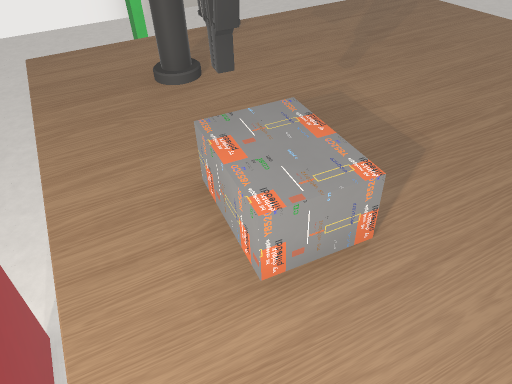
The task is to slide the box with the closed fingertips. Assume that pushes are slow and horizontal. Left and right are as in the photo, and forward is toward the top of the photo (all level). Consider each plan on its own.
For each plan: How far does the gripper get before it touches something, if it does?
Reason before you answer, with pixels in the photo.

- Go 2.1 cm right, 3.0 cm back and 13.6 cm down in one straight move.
Path of the gripper's tip: (223, 68) to (252, 202)
Height above the table: 16.2 cm to 2.6 cm
After 8.2 cm, a finger hits the box at (233, 153).
Answer: About 8.2 cm

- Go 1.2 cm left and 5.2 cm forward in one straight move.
Path of the gripper's tip: (223, 68) to (214, 48)
Height above the table: 16.2 cm to 16.2 cm
Nothing is in the way.
Answer: All the way

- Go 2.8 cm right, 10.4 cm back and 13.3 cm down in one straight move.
Path of the gripper's tip: (223, 68) to (259, 252)
Height above the table: 16.2 cm to 2.9 cm
After 10.3 cm, a finger hits the box at (236, 180).
Answer: About 10.3 cm

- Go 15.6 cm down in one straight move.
Path of the gripper's tip: (223, 68) to (235, 199)
Height above the table: 16.2 cm to 0.6 cm
After 8.0 cm, a finger hits the box at (237, 141).
Answer: About 8.0 cm
